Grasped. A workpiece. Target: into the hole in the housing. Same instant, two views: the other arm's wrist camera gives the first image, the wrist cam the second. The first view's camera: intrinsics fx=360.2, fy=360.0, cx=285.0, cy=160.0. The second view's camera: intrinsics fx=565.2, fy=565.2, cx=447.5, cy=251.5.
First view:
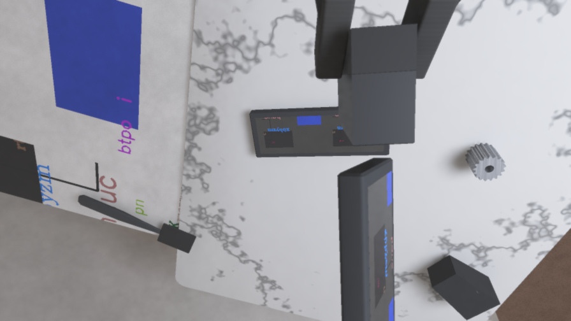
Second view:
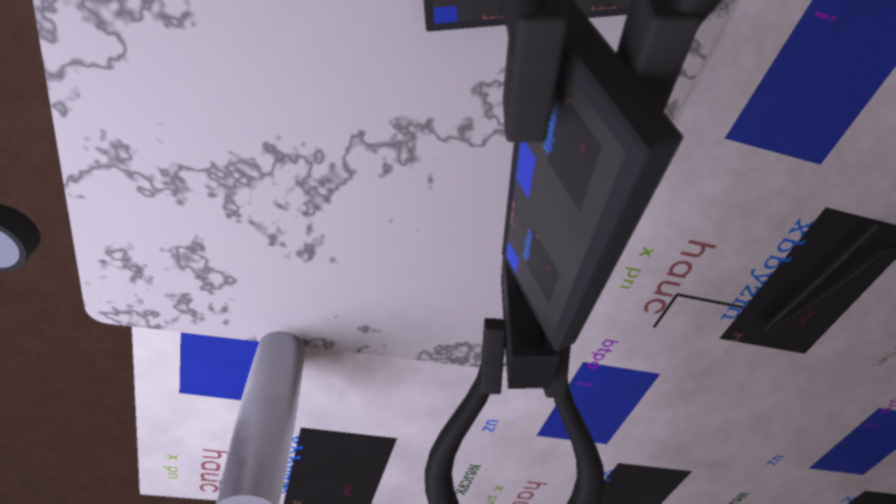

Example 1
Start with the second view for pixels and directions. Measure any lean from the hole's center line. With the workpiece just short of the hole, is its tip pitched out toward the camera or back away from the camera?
Back away from the camera
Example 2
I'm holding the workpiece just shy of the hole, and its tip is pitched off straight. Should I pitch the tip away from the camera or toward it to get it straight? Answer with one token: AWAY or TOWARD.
TOWARD
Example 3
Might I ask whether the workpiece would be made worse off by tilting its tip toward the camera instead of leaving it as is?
No
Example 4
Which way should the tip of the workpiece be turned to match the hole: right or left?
Right
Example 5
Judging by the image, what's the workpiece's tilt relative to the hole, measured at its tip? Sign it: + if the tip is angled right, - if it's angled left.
-2°
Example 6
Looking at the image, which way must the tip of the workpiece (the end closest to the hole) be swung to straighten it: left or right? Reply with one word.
right
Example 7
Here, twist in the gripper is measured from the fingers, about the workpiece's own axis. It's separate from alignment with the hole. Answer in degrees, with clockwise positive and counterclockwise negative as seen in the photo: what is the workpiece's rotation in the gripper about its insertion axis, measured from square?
-24°
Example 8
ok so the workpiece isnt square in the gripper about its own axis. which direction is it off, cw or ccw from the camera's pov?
ccw
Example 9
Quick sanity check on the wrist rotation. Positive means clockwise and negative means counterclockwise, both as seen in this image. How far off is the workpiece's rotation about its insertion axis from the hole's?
-24°
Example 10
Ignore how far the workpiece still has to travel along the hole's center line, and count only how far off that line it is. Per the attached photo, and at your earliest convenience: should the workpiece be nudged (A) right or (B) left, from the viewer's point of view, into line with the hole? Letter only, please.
B
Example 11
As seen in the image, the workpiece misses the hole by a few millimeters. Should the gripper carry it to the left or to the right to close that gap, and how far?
To the left, 2.9 mm
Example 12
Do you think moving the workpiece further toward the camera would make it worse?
Yes
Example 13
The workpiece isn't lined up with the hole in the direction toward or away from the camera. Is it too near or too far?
Too near
